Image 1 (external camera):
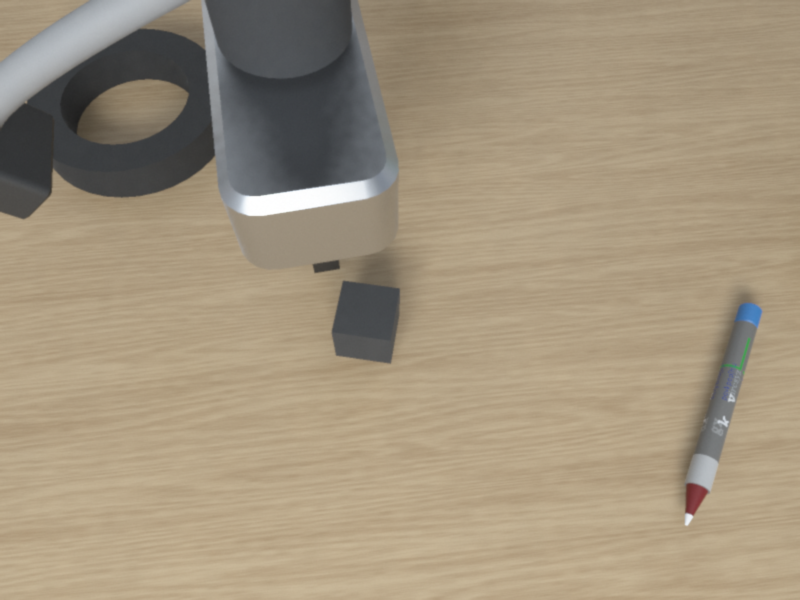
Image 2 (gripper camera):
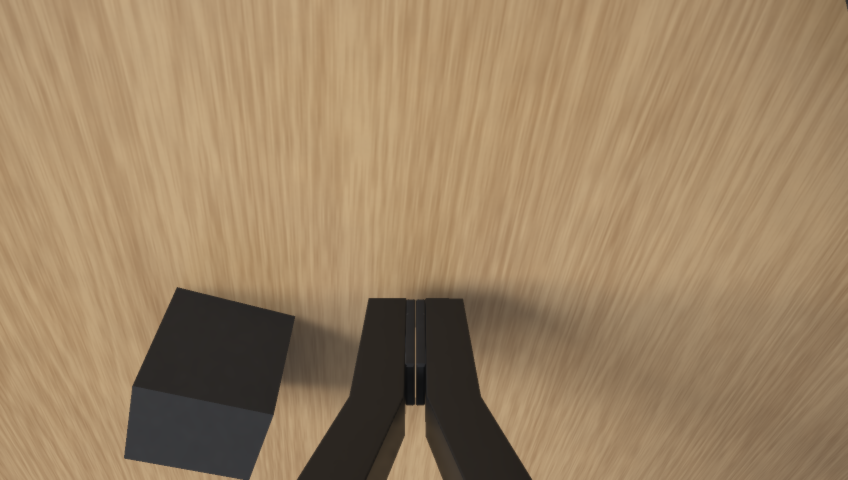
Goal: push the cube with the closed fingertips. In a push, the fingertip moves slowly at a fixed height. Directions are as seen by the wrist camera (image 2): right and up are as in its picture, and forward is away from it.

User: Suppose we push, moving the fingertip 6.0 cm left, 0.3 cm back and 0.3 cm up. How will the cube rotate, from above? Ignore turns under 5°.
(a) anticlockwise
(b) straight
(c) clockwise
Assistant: a

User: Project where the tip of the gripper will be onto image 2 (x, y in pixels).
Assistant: (156, 309)

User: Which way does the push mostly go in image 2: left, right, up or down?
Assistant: left
